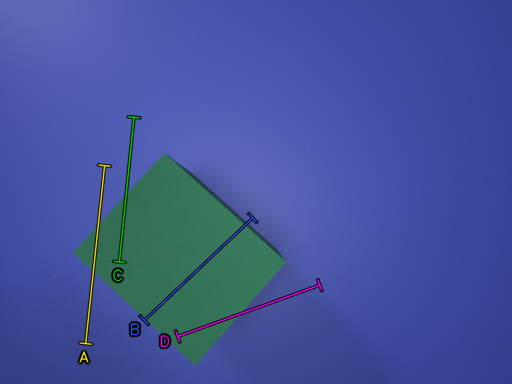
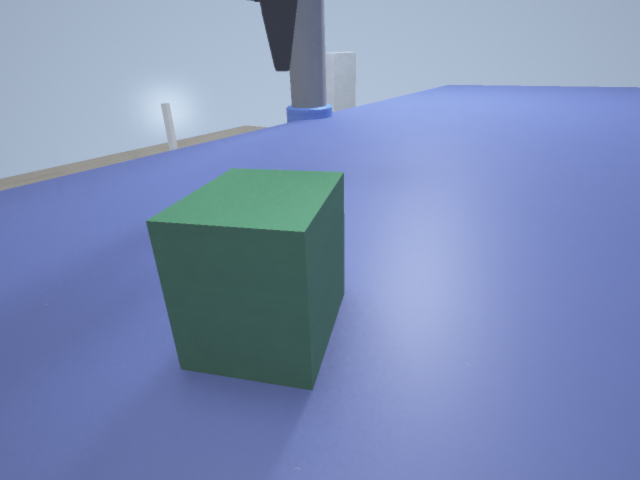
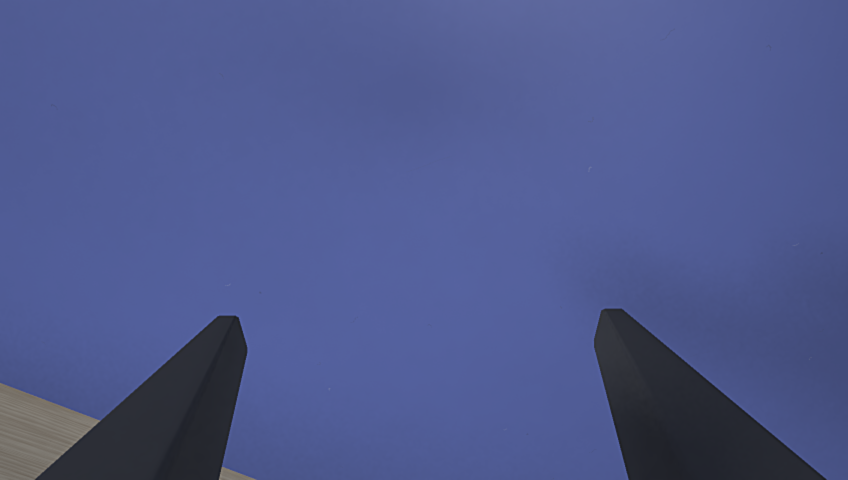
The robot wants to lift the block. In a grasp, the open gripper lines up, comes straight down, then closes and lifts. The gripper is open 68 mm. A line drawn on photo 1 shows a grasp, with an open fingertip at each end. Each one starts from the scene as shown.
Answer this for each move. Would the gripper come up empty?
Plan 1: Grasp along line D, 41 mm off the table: Yes
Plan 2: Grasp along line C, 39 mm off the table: Yes
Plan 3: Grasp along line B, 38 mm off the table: No
